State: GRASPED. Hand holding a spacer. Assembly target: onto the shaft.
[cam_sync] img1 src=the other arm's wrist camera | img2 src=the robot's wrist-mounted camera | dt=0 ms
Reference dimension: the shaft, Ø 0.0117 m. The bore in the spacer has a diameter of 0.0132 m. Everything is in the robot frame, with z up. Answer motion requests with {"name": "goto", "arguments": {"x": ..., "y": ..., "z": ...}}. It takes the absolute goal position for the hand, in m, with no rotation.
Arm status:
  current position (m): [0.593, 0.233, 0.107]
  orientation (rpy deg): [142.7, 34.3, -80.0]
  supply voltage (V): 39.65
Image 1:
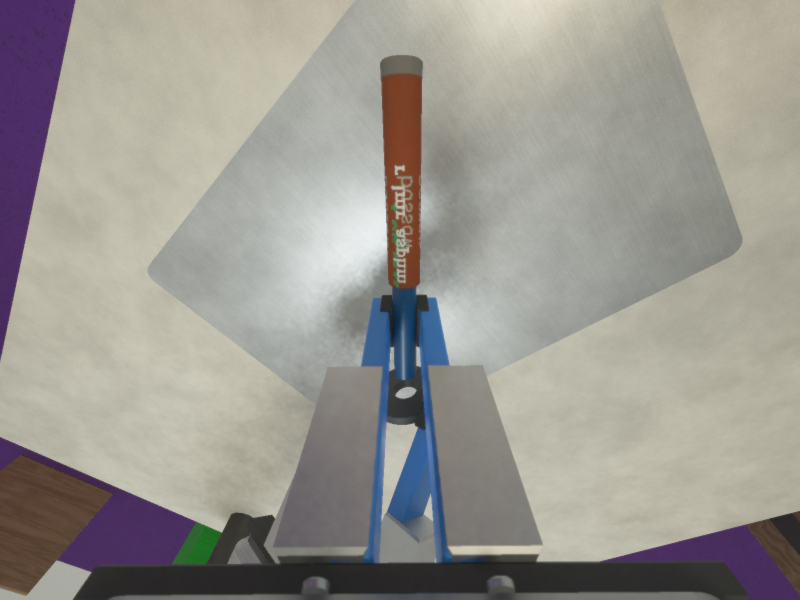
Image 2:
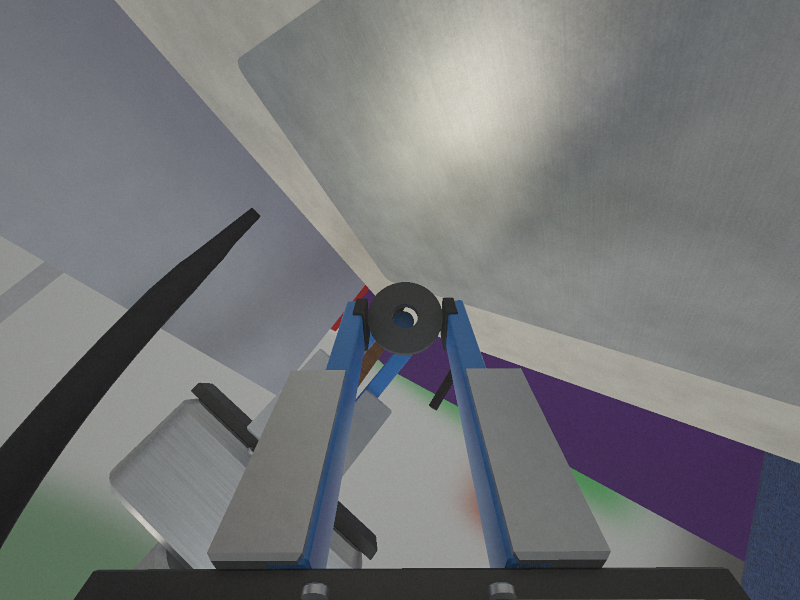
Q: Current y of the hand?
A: 0.233 m
